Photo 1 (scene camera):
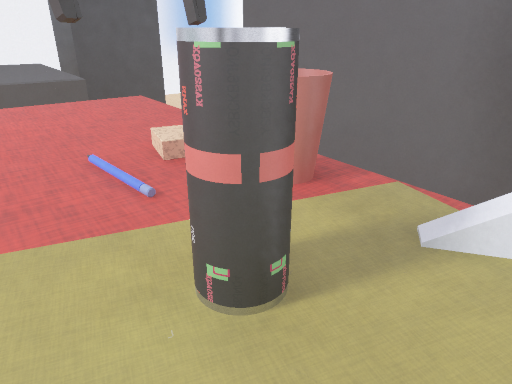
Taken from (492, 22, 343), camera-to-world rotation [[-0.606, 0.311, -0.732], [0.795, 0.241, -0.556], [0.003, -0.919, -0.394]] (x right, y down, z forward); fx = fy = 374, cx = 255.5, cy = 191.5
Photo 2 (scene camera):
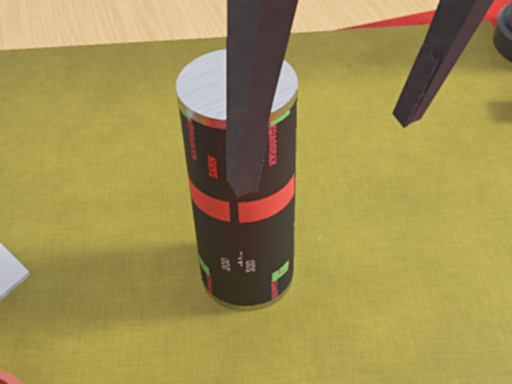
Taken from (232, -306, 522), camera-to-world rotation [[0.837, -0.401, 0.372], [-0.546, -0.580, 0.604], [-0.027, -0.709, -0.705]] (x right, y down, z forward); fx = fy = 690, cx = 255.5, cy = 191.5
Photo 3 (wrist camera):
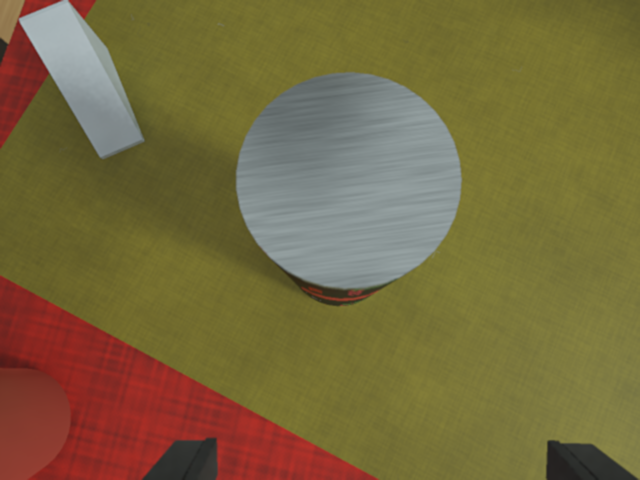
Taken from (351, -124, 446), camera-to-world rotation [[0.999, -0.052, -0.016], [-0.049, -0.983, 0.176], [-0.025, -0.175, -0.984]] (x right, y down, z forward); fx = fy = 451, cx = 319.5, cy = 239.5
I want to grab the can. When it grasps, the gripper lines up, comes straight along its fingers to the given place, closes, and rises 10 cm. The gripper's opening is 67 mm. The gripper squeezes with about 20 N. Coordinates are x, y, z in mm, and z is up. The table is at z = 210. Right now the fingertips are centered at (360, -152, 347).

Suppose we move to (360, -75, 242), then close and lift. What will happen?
It's held firmly, and lifts cleanly.

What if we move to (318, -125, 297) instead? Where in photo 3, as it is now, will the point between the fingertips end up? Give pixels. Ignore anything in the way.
(231, 327)
